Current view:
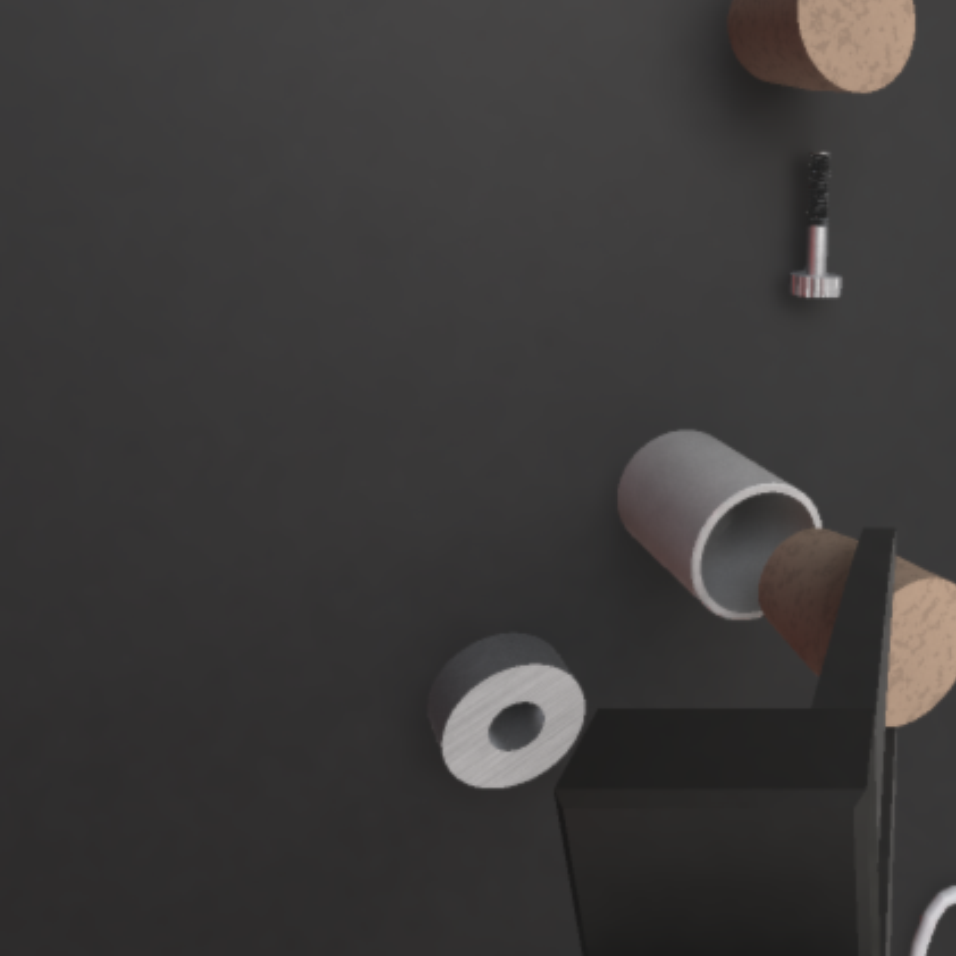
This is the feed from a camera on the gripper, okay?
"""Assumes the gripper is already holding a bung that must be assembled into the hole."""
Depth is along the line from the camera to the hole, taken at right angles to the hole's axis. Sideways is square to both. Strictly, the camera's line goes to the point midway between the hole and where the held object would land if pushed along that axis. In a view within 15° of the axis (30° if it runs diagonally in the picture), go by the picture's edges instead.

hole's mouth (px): (760, 553)
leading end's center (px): (805, 579)
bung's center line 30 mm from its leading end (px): (901, 644)
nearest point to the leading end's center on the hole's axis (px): (782, 569)
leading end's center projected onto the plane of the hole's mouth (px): (784, 562)

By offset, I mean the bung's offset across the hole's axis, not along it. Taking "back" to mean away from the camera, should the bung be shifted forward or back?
forward

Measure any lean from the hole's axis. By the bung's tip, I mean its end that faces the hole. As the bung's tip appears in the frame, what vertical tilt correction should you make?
Tip tilted up

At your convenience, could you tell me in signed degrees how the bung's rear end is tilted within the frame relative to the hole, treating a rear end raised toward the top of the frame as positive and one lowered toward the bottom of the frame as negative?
+2°
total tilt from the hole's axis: 2 degrees
